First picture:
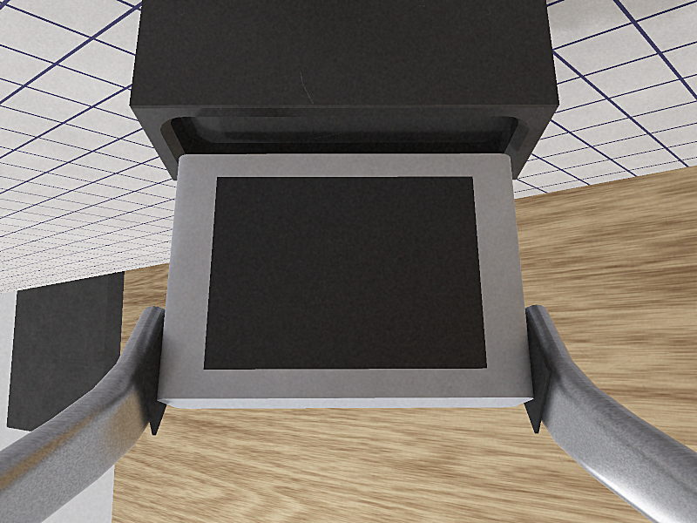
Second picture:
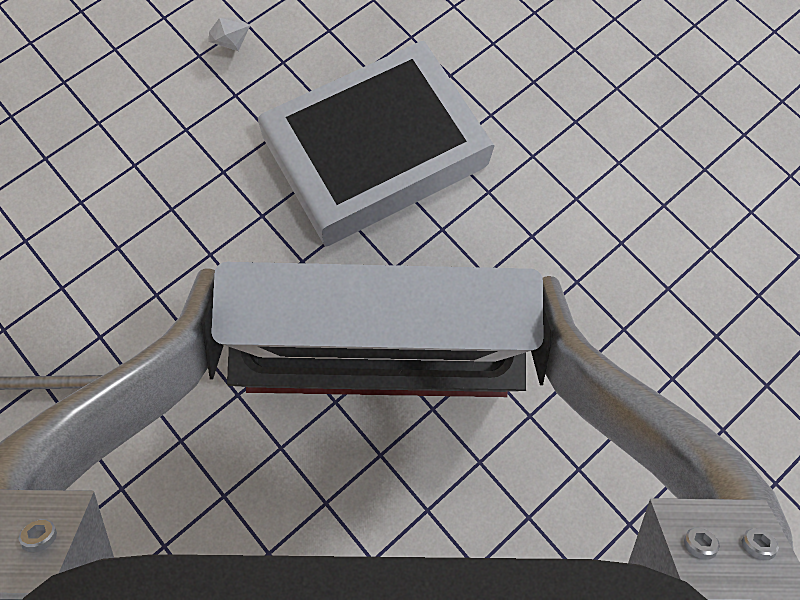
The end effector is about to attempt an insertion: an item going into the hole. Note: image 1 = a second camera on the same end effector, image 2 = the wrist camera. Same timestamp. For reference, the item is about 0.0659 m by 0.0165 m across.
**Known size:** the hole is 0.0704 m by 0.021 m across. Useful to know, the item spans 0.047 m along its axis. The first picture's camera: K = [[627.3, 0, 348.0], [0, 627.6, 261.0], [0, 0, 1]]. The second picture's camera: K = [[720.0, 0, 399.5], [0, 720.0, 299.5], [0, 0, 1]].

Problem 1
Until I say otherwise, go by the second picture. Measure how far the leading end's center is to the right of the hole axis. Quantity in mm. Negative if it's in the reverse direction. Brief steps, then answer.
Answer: Leading end at (378, 328), hole at (378, 330)
Gap along the axis ≈ 5.8 mm
Pushed straight in, it lands at (378, 330)
Its miss has a component of 0.0 px to the left
Scale that way ≈ 3.67 px/mm
Offset = 0.0 / 3.67 = 0.0 mm
So: 0.0
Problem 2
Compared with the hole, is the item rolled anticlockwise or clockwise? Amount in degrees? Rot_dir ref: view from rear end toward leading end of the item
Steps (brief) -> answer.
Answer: Across its leading end, its midline runs from (253, 325) to (502, 330)
Matched to the hole, that would run from (253, 325) to (502, 330)
So it's rolled about 0°
So: 0°
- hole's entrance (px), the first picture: (344, 148)
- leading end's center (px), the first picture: (344, 173)
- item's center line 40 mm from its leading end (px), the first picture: (345, 365)
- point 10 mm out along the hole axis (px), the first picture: (345, 191)
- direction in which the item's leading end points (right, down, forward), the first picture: [0.00, -0.95, 0.32]
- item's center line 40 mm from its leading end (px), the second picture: (379, 310)
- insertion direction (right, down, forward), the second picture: [-0.03, 0.13, 0.99]
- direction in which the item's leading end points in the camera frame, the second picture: [-0.03, 0.13, 0.99]
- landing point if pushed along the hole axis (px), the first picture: (344, 148)
